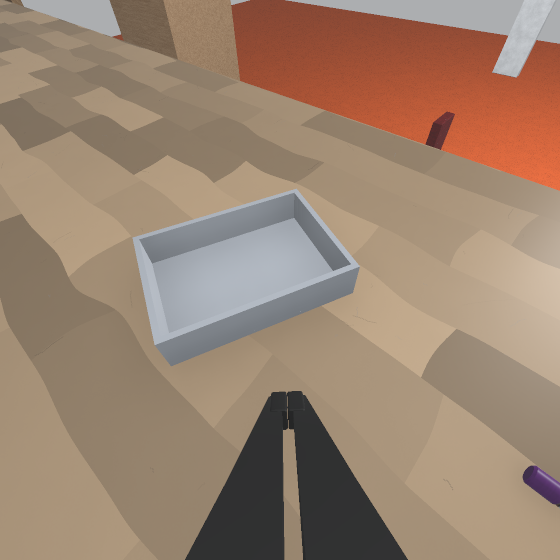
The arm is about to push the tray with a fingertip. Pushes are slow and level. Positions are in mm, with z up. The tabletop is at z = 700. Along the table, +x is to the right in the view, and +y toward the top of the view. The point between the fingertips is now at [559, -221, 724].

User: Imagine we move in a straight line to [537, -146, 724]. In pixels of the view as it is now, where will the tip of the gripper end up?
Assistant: [250, 279]

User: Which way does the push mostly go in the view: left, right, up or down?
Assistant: up

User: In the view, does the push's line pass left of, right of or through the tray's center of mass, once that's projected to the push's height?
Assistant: Through it

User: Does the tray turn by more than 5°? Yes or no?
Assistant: No
